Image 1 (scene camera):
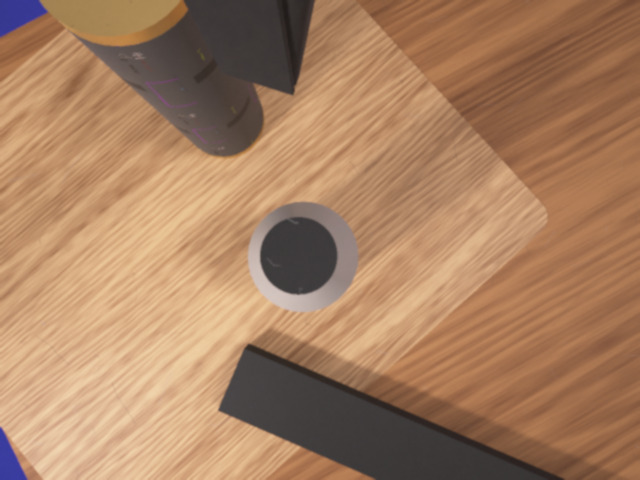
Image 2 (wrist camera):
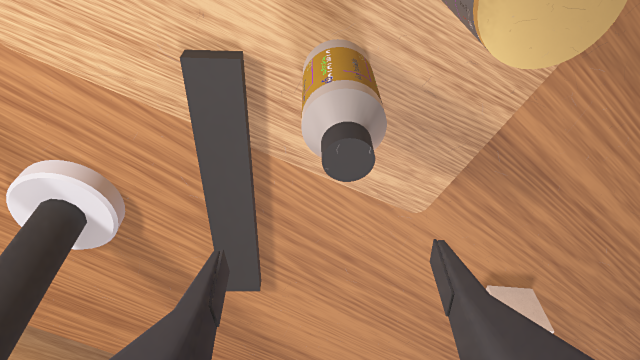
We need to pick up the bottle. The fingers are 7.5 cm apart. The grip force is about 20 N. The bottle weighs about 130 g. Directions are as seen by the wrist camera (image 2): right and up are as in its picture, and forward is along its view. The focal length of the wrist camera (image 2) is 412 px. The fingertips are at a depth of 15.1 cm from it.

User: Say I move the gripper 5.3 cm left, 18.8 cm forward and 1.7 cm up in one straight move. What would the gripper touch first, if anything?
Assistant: Nothing
